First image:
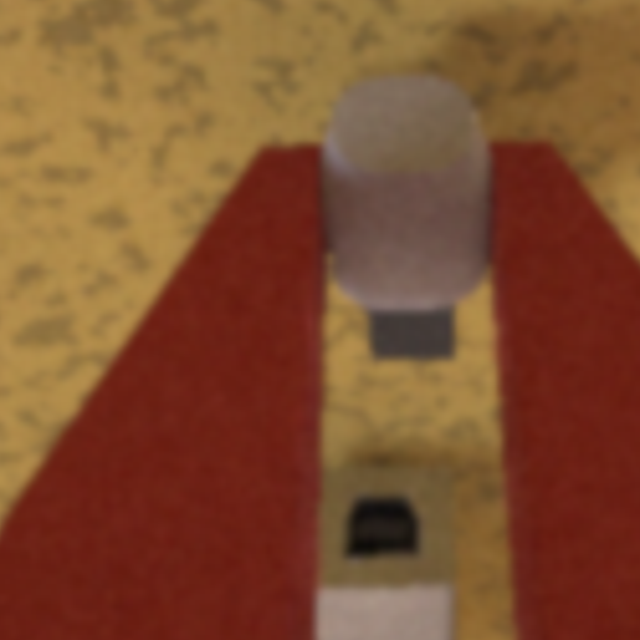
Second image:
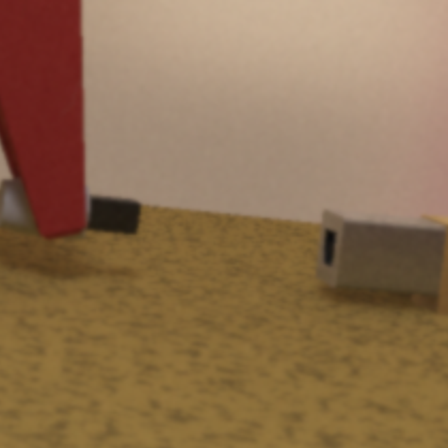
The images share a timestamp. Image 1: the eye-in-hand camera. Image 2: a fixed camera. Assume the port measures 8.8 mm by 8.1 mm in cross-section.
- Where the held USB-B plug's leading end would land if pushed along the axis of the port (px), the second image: (325, 234)
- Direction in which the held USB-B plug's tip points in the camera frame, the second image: [0.97, 0.11, 0.20]
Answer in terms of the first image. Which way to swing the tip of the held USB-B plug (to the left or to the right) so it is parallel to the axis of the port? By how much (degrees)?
1° left
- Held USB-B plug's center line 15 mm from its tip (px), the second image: (70, 210)
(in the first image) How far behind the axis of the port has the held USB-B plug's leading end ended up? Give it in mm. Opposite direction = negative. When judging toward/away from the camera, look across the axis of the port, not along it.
-3
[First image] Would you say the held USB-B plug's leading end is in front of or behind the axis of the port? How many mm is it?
3 mm in front
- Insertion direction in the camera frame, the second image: [0.98, 0.09, 0.19]
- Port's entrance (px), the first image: (382, 526)
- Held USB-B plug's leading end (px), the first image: (412, 330)
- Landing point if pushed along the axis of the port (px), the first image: (416, 545)
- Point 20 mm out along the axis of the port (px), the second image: (243, 240)
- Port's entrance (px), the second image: (329, 247)
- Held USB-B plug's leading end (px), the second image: (136, 217)
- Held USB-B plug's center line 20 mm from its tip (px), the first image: (406, 202)
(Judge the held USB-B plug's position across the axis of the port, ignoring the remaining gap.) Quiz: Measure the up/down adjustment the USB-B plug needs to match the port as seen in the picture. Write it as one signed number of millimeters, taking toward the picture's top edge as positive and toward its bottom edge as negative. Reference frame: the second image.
-3 mm
